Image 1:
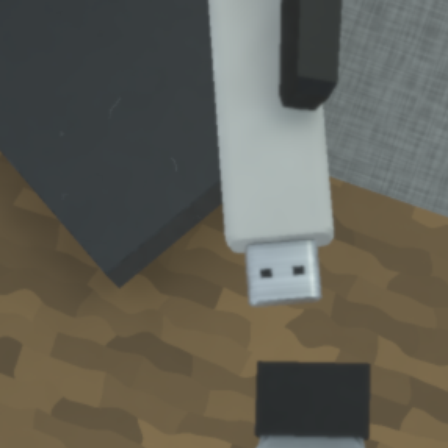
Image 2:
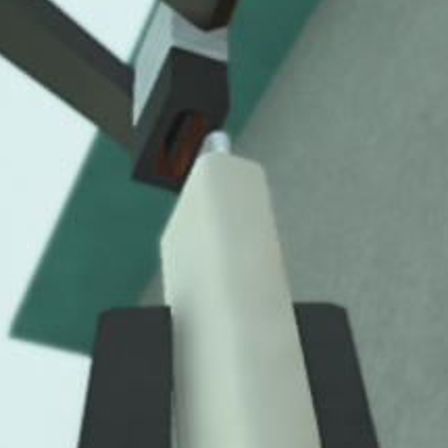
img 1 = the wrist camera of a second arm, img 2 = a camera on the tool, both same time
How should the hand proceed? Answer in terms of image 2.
Tilt the held part's rear end 3° to the left and 5° away from the viewer, pivoting on its tip. Shift the held part 2.6 mm to the left and 2.7 mm away from the viewer. Then slide it straight in.

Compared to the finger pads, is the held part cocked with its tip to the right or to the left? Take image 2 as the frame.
left

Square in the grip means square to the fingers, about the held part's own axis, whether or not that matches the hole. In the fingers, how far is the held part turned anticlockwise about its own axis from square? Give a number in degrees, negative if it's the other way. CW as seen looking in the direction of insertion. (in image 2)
-22
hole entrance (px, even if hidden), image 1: (314, 365)
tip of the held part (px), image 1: (285, 303)
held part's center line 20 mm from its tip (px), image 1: (272, 134)
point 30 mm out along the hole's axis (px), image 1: (320, 105)
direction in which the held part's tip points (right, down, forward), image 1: [0.08, 0.99, -0.14]
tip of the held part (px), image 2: (206, 166)
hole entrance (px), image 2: (179, 143)
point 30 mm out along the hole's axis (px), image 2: (179, 356)
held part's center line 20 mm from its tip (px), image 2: (223, 293)
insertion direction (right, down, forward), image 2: [-0.03, -0.61, 0.79]
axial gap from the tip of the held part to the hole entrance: 7.2 mm
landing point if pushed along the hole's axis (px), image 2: (205, 122)
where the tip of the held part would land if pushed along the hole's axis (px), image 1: (283, 366)

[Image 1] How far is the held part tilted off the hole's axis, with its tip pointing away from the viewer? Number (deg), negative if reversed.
-1
